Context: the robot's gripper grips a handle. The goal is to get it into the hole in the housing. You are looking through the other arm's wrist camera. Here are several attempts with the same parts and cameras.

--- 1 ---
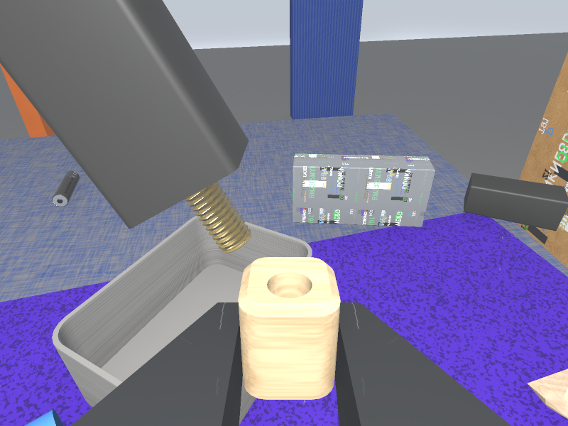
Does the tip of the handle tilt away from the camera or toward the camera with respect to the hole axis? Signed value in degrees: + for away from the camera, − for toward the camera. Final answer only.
-3

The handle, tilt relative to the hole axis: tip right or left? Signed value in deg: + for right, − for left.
29
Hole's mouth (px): (289, 284)
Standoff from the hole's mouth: 4 mm

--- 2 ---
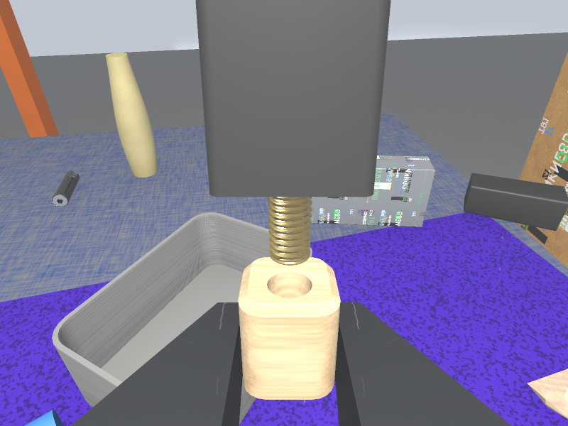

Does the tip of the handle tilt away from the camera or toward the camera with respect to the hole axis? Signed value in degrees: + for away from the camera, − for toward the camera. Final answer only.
0

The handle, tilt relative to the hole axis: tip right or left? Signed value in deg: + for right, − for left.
0
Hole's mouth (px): (289, 284)
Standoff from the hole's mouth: 8 mm

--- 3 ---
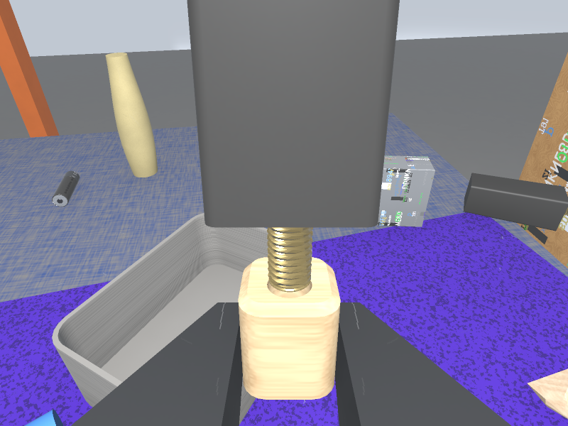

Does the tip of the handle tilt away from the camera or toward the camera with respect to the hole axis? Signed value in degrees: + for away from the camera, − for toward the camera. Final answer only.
0

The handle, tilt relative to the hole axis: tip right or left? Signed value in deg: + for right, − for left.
0
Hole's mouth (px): (289, 284)
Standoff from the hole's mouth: 5 mm

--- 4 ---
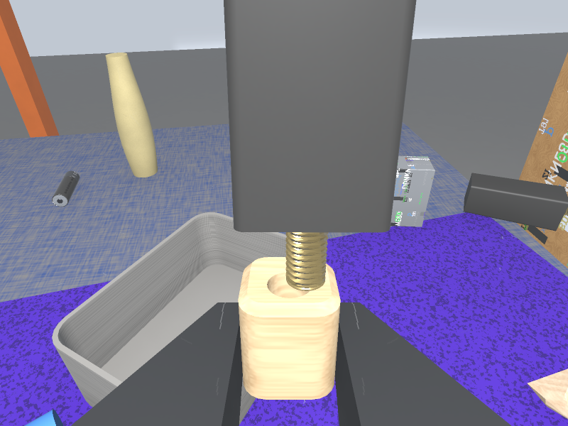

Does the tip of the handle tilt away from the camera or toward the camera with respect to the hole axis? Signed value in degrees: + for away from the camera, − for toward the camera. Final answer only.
0

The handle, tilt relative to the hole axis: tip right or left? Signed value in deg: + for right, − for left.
0
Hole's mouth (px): (289, 284)
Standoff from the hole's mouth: 1 mm

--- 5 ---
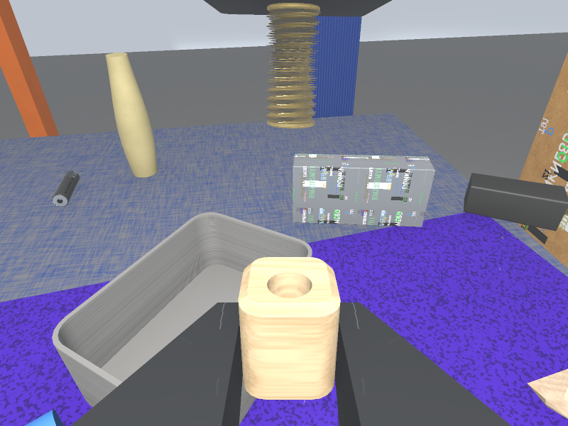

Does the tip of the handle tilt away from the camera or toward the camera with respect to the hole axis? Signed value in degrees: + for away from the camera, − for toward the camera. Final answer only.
-2

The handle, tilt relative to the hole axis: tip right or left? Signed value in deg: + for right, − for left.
-1
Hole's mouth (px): (289, 284)
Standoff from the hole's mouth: 39 mm

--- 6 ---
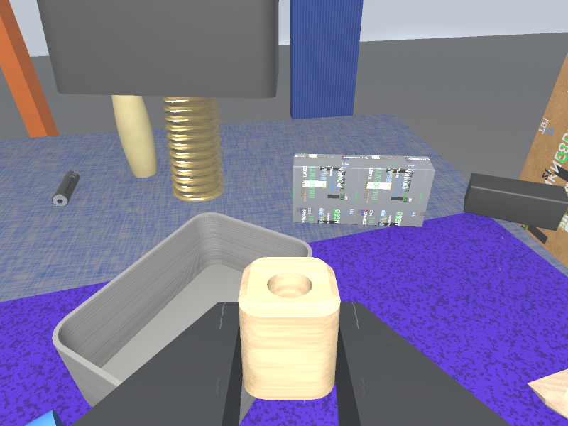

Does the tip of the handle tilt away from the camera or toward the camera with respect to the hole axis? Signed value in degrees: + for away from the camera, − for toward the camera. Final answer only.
3

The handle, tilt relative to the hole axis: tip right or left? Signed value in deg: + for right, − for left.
-1
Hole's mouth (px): (289, 284)
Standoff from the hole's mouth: 28 mm

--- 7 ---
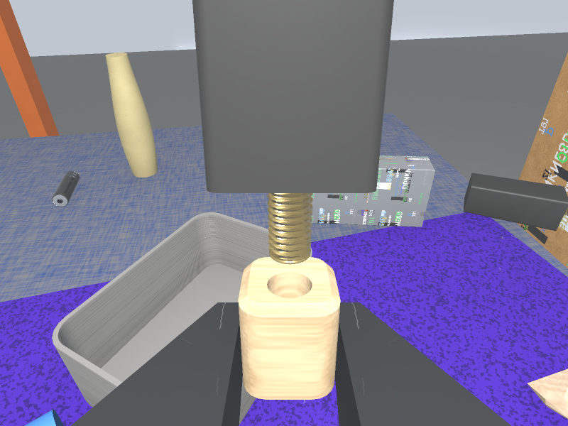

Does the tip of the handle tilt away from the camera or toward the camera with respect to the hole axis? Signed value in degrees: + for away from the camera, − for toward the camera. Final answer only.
0

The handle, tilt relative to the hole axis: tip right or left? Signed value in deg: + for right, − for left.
0
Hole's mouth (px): (289, 284)
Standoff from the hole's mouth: 10 mm
